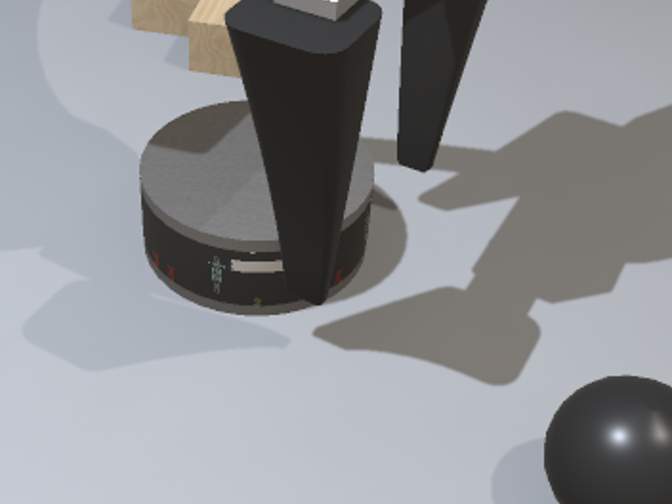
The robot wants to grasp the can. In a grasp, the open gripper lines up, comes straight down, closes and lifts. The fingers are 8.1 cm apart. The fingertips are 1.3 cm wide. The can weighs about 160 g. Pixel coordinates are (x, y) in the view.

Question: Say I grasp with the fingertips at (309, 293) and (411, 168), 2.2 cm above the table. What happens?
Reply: A finger catches its edge, and pushes it aside.
